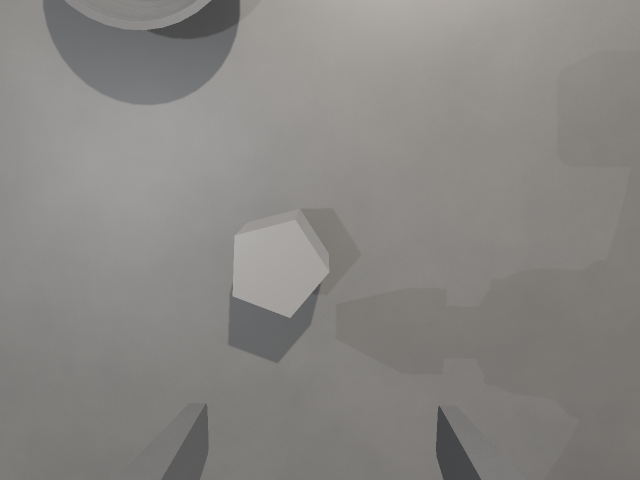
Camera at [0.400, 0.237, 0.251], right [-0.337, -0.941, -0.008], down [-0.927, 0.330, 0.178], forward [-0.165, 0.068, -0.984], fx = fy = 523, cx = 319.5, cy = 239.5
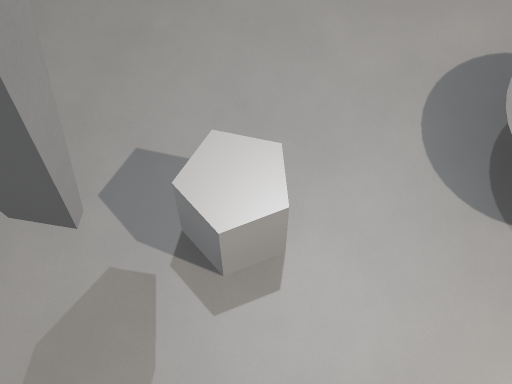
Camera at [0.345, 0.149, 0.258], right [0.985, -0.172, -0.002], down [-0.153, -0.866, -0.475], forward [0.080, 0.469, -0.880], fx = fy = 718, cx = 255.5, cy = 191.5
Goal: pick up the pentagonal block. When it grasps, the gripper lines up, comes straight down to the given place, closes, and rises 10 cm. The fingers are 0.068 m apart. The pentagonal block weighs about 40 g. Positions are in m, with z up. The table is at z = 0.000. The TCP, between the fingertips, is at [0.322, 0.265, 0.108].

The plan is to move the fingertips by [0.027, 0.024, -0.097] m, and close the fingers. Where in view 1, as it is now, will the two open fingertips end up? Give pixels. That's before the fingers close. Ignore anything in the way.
[184, 284] and [327, 285]

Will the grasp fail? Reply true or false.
false

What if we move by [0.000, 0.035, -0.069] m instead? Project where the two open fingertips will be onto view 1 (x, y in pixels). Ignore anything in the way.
[167, 366] and [324, 367]

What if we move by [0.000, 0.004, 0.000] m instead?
[196, 430] and [424, 432]

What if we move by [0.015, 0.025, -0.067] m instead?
[176, 329] and [337, 331]

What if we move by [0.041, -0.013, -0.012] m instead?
[205, 277] and [428, 279]

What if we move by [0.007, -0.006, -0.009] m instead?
[223, 385] and [443, 387]

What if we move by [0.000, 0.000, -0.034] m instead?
[228, 376] and [417, 378]

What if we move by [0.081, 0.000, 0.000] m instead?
[97, 169] and [347, 170]
